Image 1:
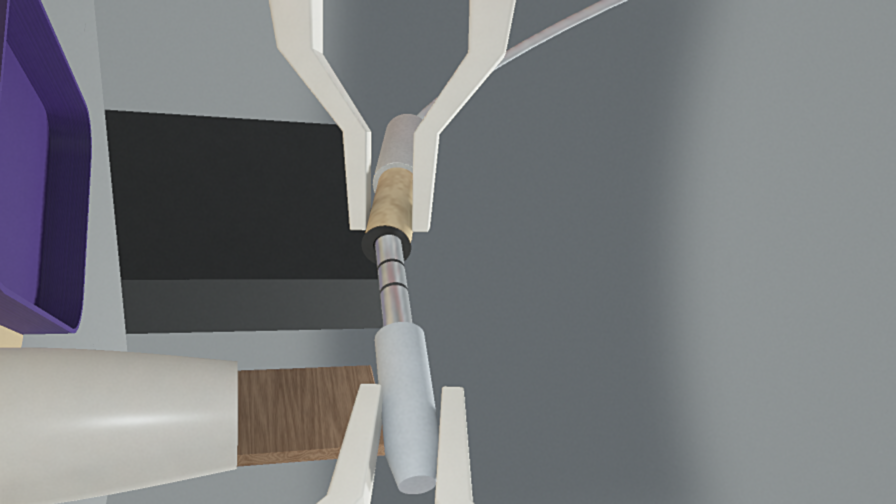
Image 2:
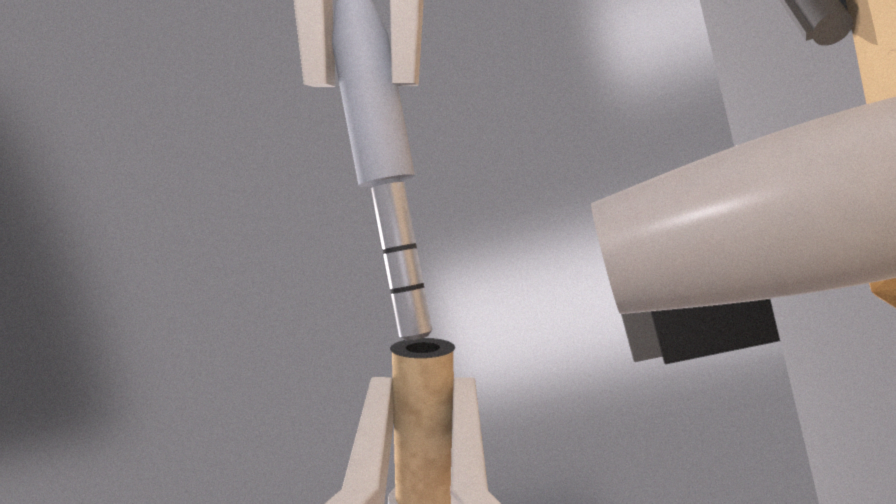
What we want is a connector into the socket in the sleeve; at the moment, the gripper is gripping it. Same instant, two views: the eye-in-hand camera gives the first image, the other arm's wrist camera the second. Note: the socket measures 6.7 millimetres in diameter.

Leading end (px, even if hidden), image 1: (387, 241)
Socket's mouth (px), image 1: (386, 246)
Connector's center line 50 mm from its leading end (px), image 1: (409, 418)
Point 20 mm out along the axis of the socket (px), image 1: (376, 295)
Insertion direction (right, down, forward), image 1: [0.04, -0.57, 0.82]
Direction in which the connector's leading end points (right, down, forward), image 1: [-0.14, -0.70, 0.70]
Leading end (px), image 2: (416, 338)
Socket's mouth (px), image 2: (422, 347)
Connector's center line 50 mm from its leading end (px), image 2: (367, 75)
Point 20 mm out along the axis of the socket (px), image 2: (420, 245)
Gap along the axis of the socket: 0.0030 m
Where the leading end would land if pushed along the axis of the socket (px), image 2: (417, 353)
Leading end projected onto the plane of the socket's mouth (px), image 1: (389, 235)
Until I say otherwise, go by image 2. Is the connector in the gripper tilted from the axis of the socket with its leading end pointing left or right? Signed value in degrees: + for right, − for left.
10
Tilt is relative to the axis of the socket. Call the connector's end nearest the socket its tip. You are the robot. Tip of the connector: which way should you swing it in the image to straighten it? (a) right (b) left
b
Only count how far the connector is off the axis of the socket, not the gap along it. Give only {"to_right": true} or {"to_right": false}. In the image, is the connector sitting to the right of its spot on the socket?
{"to_right": false}
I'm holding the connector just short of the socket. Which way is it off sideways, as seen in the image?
Left.
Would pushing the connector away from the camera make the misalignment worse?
No
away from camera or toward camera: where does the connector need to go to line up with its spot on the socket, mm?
away from camera, 3.3 mm
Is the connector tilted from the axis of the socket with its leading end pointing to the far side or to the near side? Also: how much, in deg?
Near side, 11 degrees
